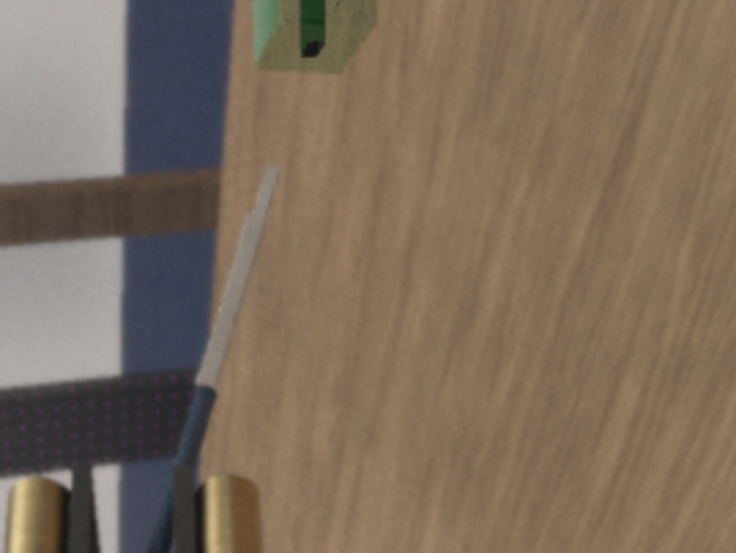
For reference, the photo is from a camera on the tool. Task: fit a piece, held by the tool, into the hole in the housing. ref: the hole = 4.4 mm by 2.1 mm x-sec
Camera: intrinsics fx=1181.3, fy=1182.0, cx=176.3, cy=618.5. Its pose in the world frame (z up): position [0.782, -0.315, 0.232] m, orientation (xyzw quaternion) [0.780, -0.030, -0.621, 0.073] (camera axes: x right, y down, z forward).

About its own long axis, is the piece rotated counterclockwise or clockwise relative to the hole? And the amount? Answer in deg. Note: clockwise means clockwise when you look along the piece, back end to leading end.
Hard to tell from this view: probably between 3° clockwise and 36° counterclockwise. A closer look or another angle would help.
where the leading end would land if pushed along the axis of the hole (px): [272, 56]

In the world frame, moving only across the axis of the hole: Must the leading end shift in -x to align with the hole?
no

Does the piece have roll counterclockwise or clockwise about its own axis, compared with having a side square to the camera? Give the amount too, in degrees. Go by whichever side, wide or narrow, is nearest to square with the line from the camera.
Unclear from this view: somewhere between 13° clockwise and 26° counterclockwise. A closer look or another angle would help.
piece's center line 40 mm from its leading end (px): [175, 494]

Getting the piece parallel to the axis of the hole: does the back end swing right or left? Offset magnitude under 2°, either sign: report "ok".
right

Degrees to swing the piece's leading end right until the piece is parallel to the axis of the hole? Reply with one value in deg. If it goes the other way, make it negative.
-17
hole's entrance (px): [312, 49]

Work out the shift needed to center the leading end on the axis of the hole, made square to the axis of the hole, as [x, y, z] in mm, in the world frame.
[2.6, -0.5, -4.0]

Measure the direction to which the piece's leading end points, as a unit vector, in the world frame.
[0.03, 0.91, -0.42]
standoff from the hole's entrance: 13.5 mm
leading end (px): [273, 172]
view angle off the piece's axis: 69°
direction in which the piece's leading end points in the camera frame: [0.29, -0.96, -0.01]

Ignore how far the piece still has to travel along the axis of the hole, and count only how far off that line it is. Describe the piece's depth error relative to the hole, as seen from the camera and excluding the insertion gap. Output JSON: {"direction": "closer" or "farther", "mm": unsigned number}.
{"direction": "farther", "mm": 1.2}

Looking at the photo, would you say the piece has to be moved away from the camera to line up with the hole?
No

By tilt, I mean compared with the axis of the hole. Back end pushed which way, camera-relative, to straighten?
Away from the camera.

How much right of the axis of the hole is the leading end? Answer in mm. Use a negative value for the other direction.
-4.7

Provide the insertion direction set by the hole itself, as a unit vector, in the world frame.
[0.00, 0.99, -0.13]
